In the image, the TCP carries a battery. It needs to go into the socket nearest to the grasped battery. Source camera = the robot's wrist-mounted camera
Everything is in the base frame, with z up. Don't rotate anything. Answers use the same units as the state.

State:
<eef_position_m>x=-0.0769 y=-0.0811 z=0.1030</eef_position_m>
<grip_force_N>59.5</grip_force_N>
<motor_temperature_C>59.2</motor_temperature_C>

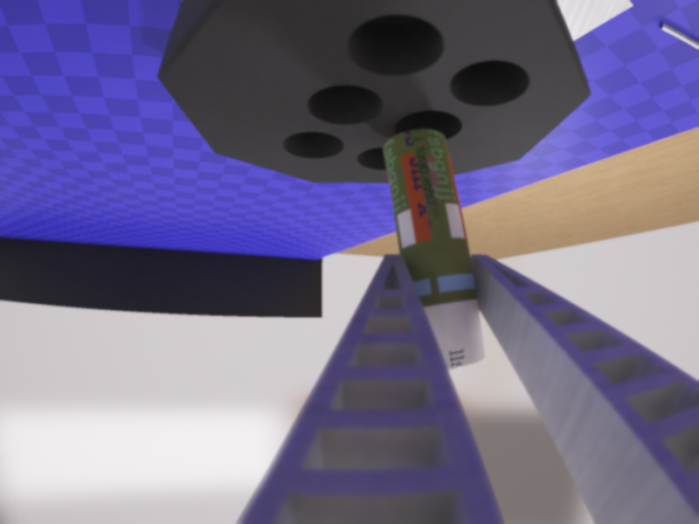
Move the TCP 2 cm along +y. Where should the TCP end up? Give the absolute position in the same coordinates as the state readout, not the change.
x=-0.0769 y=-0.0611 z=0.1030
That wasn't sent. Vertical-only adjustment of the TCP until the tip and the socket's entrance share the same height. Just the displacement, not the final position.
x=0.0000 y=0.0000 z=-0.0038
